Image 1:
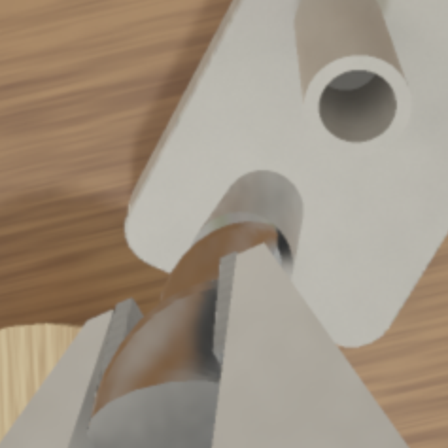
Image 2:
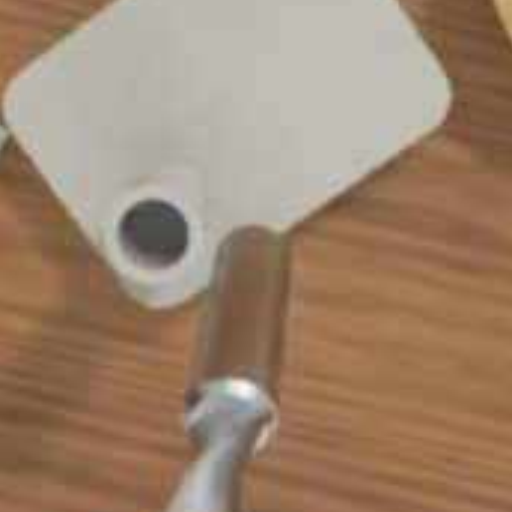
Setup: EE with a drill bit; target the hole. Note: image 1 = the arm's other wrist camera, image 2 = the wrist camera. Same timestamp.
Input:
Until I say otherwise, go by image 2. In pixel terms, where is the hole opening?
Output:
(153, 235)
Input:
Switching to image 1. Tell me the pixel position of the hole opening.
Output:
(357, 106)
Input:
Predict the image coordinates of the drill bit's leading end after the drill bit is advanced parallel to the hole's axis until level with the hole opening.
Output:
(261, 152)
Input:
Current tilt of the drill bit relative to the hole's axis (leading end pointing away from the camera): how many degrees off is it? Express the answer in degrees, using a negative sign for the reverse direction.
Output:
19
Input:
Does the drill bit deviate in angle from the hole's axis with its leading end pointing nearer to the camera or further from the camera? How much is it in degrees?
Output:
Further, 19°
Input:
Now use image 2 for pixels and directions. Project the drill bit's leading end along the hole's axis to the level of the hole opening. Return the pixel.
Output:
(253, 235)
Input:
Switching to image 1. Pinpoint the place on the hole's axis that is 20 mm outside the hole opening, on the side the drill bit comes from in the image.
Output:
(369, 156)
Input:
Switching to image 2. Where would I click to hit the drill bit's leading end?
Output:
(254, 256)
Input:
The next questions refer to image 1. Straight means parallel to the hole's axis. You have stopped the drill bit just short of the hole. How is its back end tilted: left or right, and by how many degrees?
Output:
Left, 2°
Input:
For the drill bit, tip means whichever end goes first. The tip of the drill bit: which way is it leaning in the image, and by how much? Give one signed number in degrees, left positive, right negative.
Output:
-2°
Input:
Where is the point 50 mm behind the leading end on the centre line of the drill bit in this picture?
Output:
(234, 278)
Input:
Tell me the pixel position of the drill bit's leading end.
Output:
(263, 209)
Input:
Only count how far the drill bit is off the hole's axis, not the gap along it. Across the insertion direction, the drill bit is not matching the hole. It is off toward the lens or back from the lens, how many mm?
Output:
Back from the lens, 6.2 mm.
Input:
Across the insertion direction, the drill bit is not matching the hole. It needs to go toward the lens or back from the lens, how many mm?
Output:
Toward the lens, 6.2 mm.
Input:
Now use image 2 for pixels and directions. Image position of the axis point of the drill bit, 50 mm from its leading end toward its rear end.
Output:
(224, 455)
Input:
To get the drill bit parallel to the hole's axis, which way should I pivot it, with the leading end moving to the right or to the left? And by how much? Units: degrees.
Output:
Left, 5°
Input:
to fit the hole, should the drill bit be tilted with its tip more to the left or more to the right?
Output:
left
